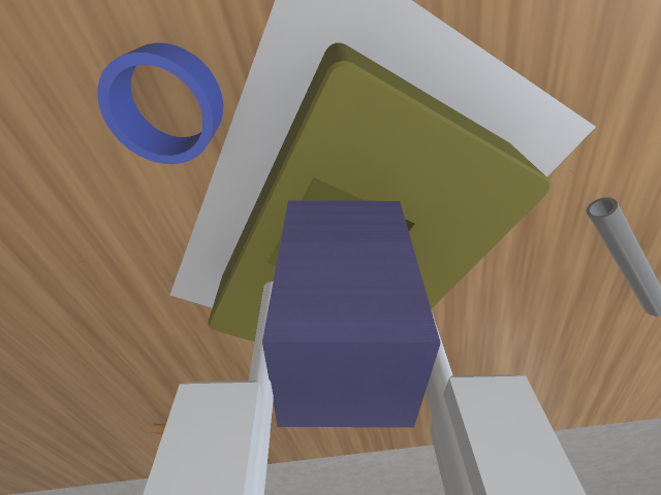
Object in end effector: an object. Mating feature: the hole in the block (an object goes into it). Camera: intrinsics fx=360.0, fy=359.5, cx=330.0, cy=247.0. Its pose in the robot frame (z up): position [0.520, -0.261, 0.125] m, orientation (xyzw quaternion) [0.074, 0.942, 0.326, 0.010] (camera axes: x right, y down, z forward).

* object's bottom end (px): (342, 244)
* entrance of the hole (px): (338, 243)
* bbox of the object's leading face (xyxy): [288, 200, 399, 281]
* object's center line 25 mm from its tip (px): (344, 301)
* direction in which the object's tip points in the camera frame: [0.00, -0.62, 0.78]
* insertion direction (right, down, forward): [-0.03, -0.62, 0.79]
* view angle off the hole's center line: 38°
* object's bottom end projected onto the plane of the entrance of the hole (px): (342, 243)
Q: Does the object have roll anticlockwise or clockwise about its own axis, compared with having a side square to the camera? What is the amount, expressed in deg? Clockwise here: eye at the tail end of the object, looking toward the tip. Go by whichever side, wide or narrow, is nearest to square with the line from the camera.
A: 3° clockwise
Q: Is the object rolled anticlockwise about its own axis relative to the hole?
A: yes
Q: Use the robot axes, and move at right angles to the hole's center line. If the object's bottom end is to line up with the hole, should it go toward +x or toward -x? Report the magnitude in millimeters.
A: 1 mm +x
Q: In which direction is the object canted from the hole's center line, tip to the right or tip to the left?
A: right
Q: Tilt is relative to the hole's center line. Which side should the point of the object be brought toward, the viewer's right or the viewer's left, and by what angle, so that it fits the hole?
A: The viewer's left, 2°
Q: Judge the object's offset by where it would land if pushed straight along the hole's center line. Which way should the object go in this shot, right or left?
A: It should go left.
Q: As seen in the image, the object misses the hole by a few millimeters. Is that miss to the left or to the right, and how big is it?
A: To the right, 1 mm
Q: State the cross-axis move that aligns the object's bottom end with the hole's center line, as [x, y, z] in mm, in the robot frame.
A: [1.3, 0.0, 0.0]
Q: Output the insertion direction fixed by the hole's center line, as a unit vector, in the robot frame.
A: [0.00, 0.00, -1.00]
